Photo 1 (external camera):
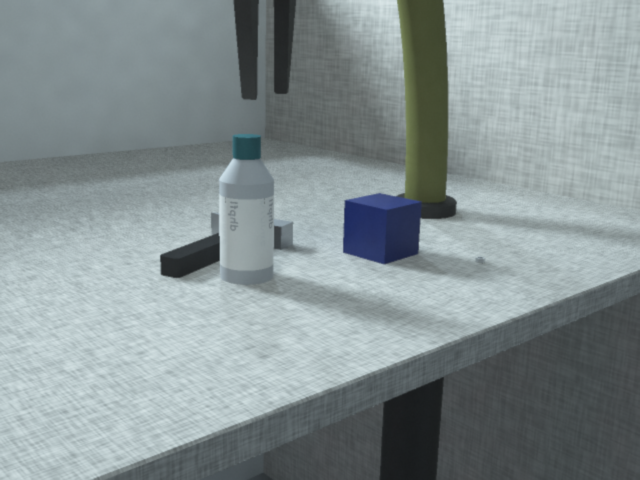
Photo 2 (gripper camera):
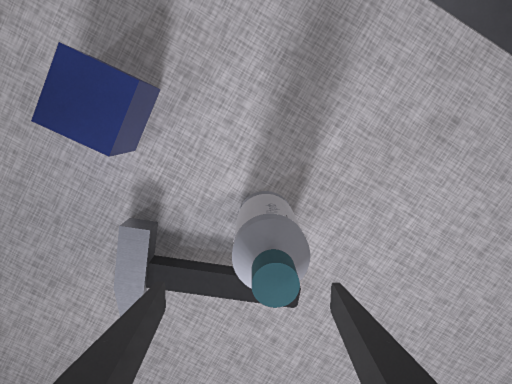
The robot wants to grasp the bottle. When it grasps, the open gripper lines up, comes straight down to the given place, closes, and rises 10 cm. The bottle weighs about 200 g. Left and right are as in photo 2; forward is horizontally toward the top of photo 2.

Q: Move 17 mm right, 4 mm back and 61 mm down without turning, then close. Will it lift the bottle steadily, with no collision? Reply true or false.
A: true
